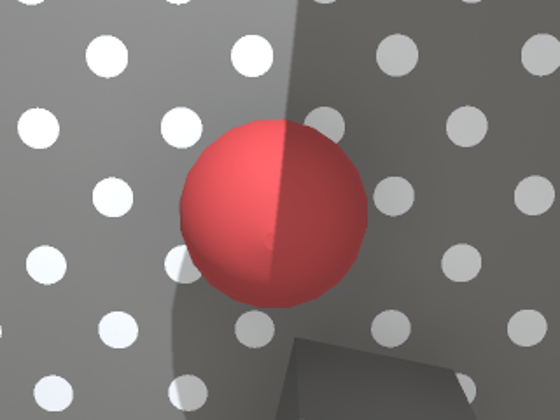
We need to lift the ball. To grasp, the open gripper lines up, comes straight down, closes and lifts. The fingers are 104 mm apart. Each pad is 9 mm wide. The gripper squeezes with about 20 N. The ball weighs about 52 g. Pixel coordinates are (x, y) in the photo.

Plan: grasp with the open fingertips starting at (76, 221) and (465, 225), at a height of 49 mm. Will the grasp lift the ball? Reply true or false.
false
